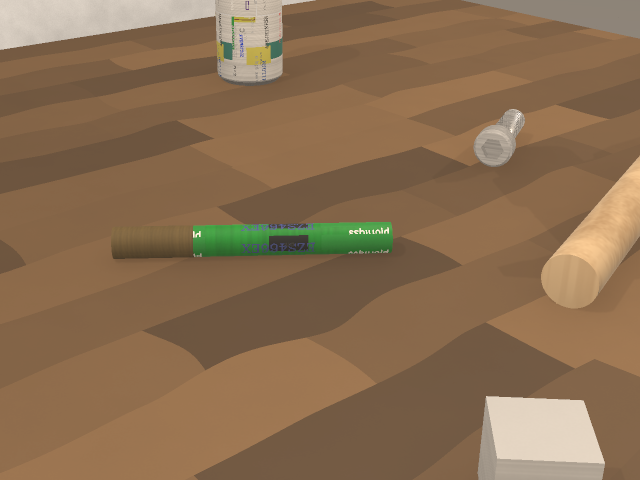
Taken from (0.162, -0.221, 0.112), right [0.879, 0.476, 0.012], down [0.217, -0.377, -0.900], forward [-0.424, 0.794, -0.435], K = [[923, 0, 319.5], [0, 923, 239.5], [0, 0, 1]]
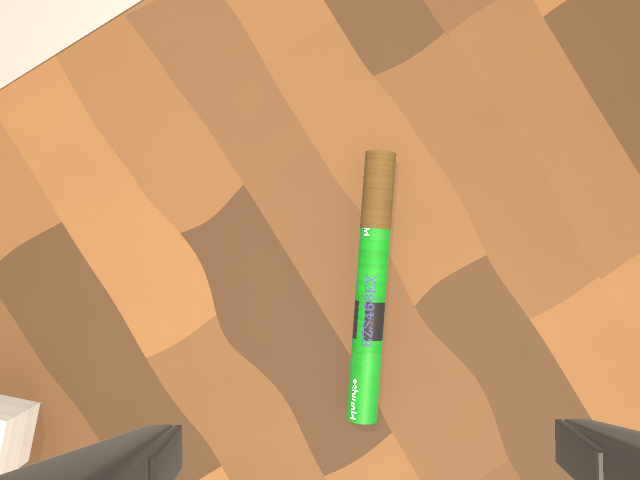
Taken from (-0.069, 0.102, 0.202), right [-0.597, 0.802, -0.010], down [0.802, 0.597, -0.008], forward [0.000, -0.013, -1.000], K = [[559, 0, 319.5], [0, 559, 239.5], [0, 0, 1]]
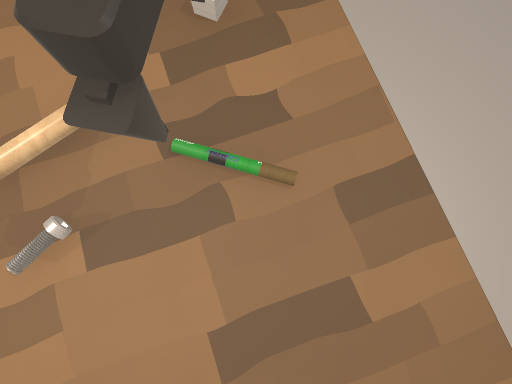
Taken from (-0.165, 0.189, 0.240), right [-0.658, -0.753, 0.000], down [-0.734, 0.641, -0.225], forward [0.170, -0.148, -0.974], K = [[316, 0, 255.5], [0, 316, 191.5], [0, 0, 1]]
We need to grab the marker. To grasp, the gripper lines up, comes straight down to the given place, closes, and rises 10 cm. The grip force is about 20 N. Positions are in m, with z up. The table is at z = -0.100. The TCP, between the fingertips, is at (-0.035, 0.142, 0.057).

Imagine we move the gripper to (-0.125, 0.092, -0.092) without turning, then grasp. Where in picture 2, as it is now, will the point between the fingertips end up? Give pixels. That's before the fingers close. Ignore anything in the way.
(373, 147)

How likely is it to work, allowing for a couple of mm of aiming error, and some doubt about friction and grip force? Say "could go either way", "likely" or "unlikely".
could go either way
